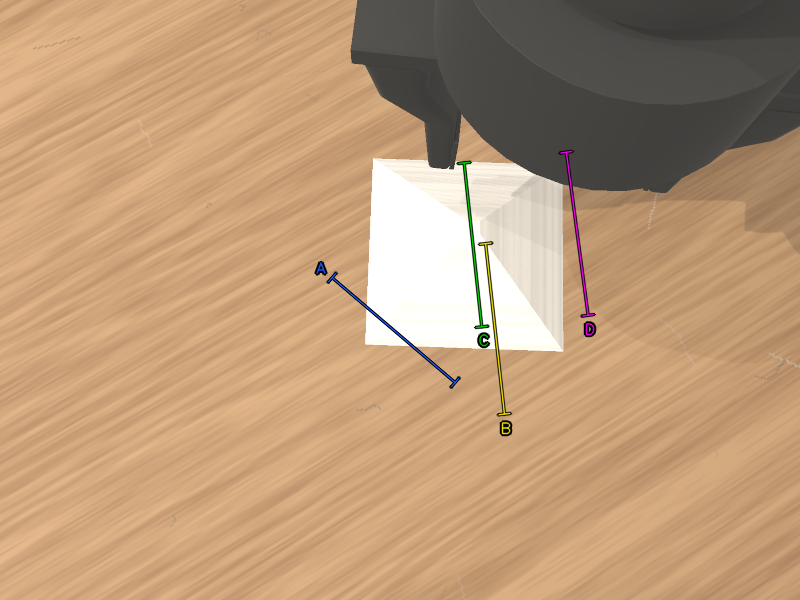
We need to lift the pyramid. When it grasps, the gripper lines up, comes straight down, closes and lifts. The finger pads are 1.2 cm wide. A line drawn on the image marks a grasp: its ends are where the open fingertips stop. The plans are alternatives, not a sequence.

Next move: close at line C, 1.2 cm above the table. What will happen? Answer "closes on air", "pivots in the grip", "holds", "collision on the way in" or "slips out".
slips out

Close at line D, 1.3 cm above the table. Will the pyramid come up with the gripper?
No.
